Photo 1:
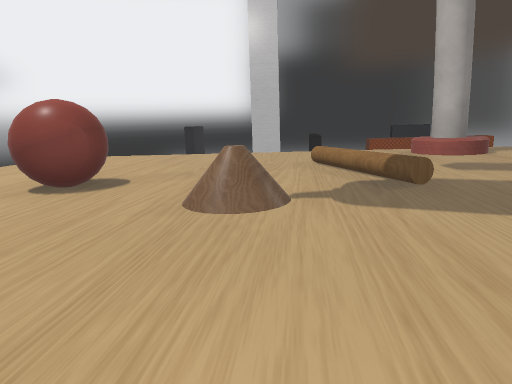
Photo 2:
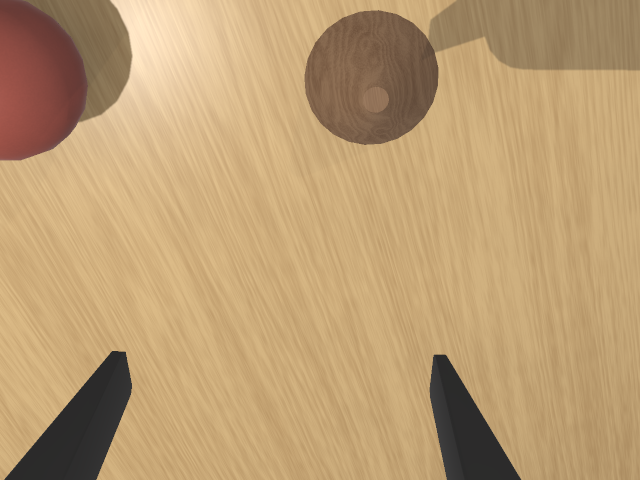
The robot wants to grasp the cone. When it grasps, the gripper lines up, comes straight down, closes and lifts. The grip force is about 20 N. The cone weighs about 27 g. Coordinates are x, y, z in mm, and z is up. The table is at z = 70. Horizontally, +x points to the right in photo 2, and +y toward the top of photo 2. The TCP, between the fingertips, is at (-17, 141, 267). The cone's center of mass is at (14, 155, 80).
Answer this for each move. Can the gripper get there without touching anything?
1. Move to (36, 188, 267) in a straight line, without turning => Yes.
